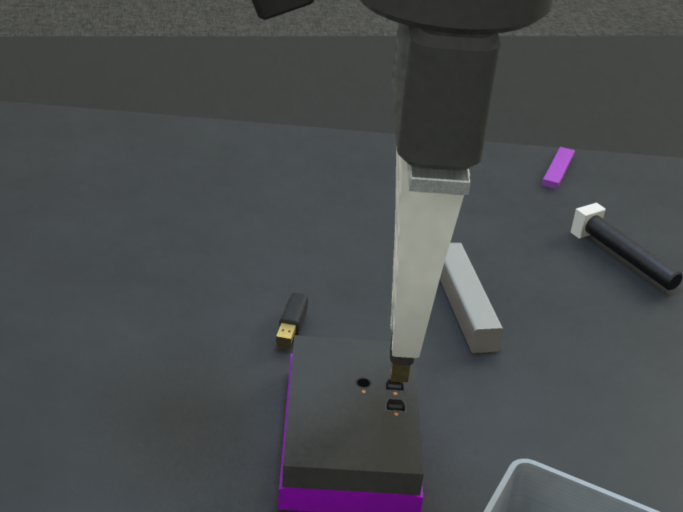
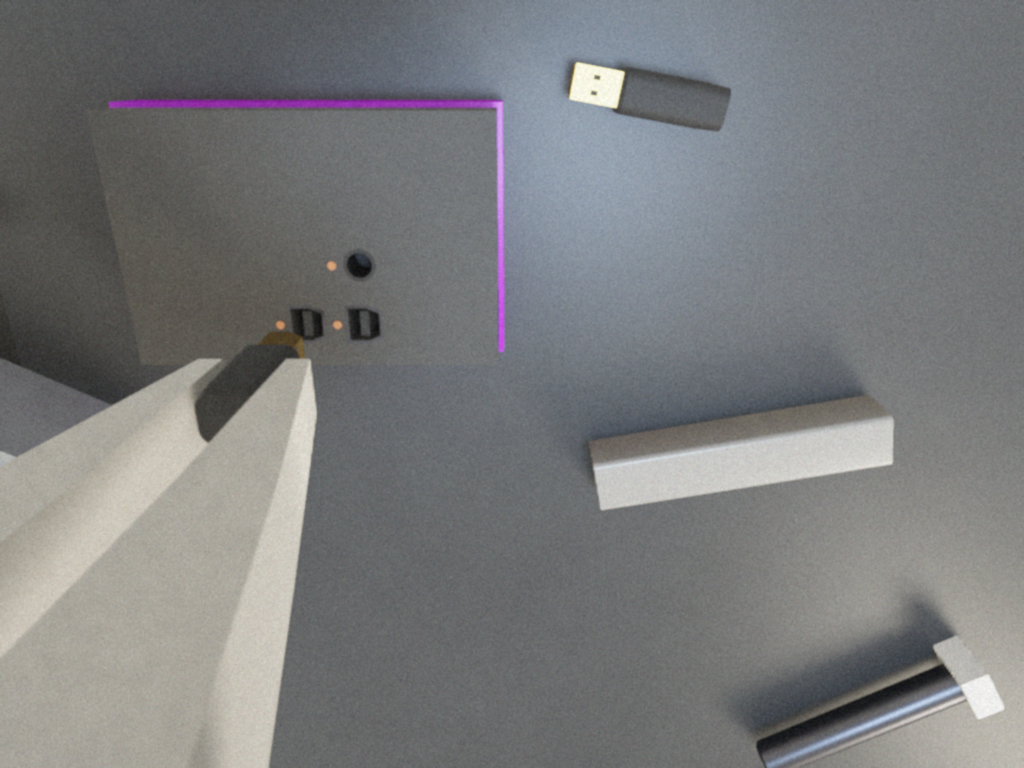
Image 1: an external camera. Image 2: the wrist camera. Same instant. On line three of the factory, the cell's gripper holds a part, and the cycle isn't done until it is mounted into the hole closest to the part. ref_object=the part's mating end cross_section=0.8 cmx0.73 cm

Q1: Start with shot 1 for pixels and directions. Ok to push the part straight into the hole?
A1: Yes. It's lined up and straight, so guide it straight in.
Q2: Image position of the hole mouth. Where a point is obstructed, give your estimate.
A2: (395, 404)
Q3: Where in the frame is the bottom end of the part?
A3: (399, 377)
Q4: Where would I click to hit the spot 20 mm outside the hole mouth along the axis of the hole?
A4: (399, 372)
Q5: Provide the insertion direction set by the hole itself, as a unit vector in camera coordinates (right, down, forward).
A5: [-0.07, 0.83, 0.55]
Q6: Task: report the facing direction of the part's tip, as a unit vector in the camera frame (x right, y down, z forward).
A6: [-0.07, 0.83, 0.55]
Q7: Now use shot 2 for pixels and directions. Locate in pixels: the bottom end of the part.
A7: (287, 347)
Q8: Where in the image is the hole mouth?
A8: (307, 324)
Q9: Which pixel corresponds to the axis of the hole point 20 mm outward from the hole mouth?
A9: (284, 352)
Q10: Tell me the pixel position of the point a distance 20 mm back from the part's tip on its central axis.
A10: (260, 382)
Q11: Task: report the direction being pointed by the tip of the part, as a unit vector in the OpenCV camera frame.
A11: [0.00, -0.40, 0.91]
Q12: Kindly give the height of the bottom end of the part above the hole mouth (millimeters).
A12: 17
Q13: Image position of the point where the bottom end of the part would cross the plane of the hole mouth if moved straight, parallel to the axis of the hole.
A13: (307, 324)
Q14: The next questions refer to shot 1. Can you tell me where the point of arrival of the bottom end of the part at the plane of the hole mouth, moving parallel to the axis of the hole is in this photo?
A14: (395, 404)
